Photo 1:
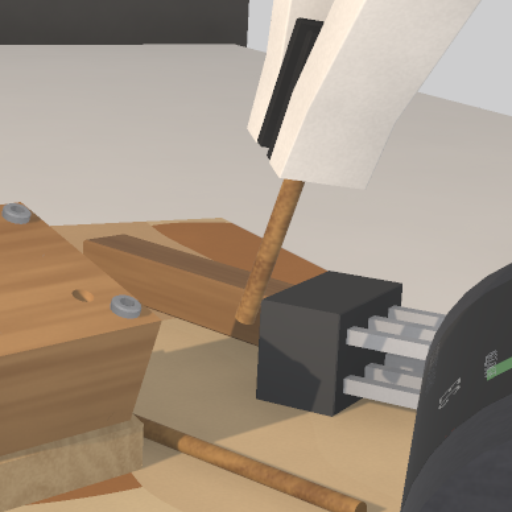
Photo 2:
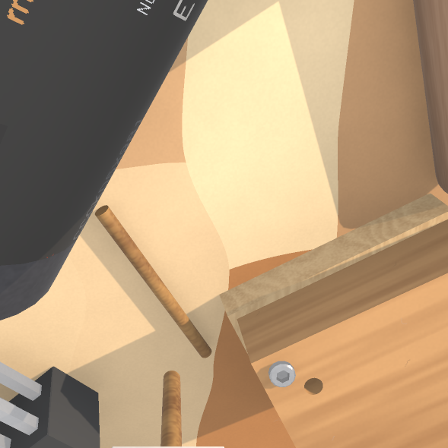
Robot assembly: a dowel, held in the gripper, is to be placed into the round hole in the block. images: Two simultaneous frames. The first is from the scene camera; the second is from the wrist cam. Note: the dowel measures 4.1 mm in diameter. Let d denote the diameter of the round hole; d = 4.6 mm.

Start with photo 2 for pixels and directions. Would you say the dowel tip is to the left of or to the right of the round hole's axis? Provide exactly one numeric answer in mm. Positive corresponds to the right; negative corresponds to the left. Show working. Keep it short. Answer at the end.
Leading end at (171, 378), round hole at (313, 386)
Gap along the axis ≈ 0.2 mm
Pushed straight in, it lands at (171, 377)
Its miss has a component of 134.8 px to the left
Scale that way ≈ 4.11 px/mm
Offset = 134.8 / 4.11 = 32.8 mm
Final answer: -32.8
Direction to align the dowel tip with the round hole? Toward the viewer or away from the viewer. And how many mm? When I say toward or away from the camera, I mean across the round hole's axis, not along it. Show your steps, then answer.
Photo 2: leading end at (171, 378), round hole at (313, 386)
Photo 1: leading end at (244, 319), round hole at (83, 295)
Let g be the gap along the axis, d the offset away from photo 2's camera, and s the offset to the right in photo 2
s ≈ -32.8 mm
In photo 2 it looks -14.7 mm out along the axis: 0.58 g + 0.79 d + 0.18 s = -14.7
In photo 1 it looks 4.6 mm out along the axis: 0.87 g + 0.41 d - 0.27 s = 4.6
Solving: g = 0.5 mm, d = -11.5 mm
Final answer: Away, 11.5 mm
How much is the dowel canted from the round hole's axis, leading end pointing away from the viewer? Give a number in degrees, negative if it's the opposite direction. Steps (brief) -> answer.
Leading end at (171, 378)
20 mm back along its center line: (171, 432)
If it were straight, that would be at (172, 432)
The difference has a component of 0.6 px toward the viewer
At about 4.36 px/mm, that's 0.6 / 4.36 = 0.1 mm
Its rear end leans asin(0.1 / 20) = 0° that way
Final answer: 0
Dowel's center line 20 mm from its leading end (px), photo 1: (274, 236)
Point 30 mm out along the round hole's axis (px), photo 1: (120, 164)
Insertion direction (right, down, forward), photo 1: [-0.24, 0.86, 0.45]
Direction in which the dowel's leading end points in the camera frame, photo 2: [0.01, -0.22, 0.98]
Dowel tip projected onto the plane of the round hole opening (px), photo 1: (244, 319)
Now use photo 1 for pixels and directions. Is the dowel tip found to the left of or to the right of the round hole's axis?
Right
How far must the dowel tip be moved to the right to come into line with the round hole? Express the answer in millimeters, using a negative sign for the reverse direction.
-32.8
